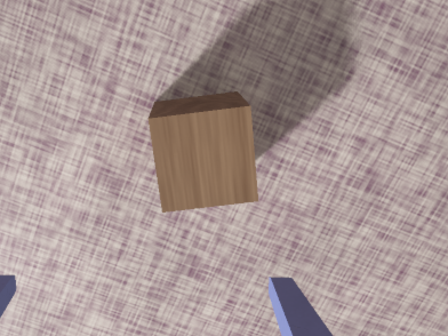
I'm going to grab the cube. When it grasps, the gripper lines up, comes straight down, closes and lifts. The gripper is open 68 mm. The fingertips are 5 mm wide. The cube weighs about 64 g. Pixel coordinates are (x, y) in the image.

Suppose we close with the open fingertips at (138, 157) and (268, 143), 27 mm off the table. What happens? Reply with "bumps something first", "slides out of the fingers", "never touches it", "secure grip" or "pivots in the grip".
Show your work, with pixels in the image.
Way in: clear.
The fingers overlap it by 20 mm from their tips.
Width at the pads: 47 mm
Once gripped, the pads press on it head-on.
Weight: about 64 g
Center of mass: (202, 147), 2 mm horizontally from the middle of where it's gripped
The pads can hold that.
Answer: secure grip
